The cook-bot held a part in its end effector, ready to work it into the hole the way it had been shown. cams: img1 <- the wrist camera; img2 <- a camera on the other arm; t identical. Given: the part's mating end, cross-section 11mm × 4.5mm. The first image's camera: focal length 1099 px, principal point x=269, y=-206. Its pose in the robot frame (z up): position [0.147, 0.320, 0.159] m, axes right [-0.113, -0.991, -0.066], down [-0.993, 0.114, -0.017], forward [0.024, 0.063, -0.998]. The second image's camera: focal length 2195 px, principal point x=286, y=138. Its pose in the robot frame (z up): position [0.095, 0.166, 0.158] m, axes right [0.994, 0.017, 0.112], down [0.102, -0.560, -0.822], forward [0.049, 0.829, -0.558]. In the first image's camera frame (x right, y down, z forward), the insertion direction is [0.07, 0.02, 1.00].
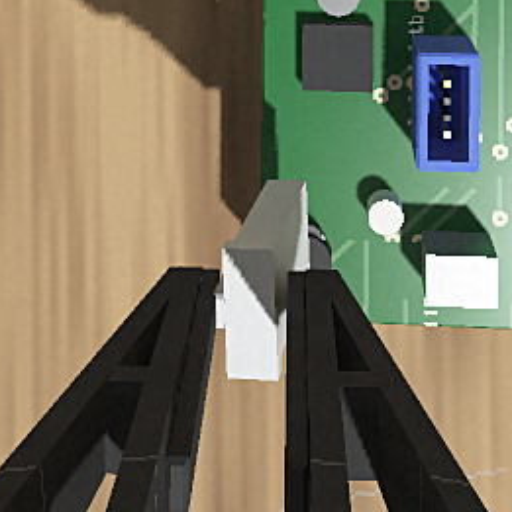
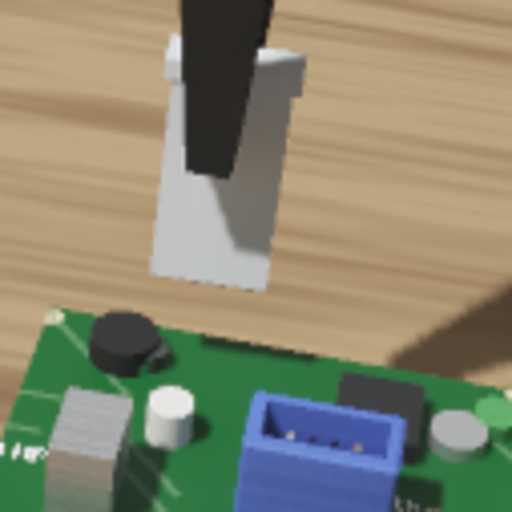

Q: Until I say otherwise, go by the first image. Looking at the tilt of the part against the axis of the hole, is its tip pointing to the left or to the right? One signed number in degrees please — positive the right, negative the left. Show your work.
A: Tip at x=289, y=226
20 mm back along its center line: x=255, y=301
If it were straight, that would be at x=279, y=302
The difference has a component of 24.1 px to the left
At about 10.08 px/mm, that's 24.1 / 10.08 = 2.4 mm
Its back end leans asin(2.4 / 20) = 7° that way, so its tip points to the right
=> 7

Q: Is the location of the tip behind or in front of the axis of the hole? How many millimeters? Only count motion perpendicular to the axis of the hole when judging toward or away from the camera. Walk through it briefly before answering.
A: The first image: tip at x=289, y=226, hole at x=448, y=113
The second image: tip at x=210, y=273, hole at x=326, y=429
Let g be the gap along the axis, d the offset away from the first image's camera, and s the offset to the right in the first image
s ≈ -19.5 mm
In the first image it looks 6.3 mm out along the axis: 0.28 g + 0.93 d + 0.25 s = 6.3
In the second image it looks 12.6 mm out along the axis: 0.75 g - 0.04 d - 0.66 s = 12.6
Solving: g = 0.3 mm, d = 11.9 mm
=> Behind, 11.9 mm

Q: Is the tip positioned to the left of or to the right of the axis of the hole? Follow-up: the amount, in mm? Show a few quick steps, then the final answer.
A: Tip at x=289, y=226, hole at x=448, y=113
Gap along the axis ≈ 0.4 mm
Pushed straight in, it lands at x=289, y=224
Its miss has a component of 167.2 px to the left
Scale that way ≈ 8.59 px/mm
Offset = 167.2 / 8.59 = 19.5 mm
=> Left, 19.5 mm

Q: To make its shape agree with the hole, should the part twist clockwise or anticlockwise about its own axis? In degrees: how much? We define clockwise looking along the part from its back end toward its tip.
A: Clockwise, 3°
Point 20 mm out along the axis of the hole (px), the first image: x=468, y=168
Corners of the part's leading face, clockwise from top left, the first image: x=268, y=178, x=306, y=179, x=310, y=274, x=272, y=272
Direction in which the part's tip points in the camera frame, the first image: [0.18, 0.01, 0.98]
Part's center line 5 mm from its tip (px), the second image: x=215, y=227
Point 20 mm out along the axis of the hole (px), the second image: x=355, y=246
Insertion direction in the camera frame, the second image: [-0.11, 0.82, 0.56]
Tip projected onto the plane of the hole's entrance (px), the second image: x=209, y=276
